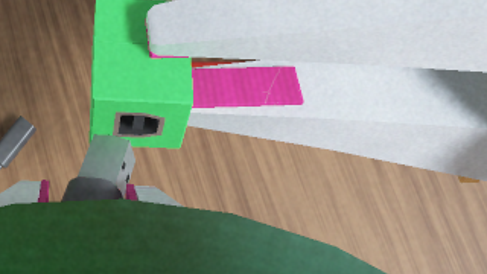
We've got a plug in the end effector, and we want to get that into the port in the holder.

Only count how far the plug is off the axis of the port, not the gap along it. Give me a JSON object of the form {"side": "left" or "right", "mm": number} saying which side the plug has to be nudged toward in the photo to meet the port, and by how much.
{"side": "right", "mm": 4.6}
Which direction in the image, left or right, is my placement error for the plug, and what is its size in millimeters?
Left, 4.6 mm
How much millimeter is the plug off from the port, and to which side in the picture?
4.6 mm to the left
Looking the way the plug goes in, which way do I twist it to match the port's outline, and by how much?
Clockwise, 19°
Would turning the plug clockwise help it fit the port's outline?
Yes.
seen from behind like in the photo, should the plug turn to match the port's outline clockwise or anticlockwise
clockwise
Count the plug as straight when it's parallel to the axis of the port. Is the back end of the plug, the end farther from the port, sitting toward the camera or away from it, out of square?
Toward the camera
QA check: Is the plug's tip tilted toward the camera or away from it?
The tip is tilted 15° away from the camera.
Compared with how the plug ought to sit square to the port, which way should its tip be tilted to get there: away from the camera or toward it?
Toward it
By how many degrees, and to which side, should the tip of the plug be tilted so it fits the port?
15° to the left
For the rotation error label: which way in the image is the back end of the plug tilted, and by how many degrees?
Left, 15°
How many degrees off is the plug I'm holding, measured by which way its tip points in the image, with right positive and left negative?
15°
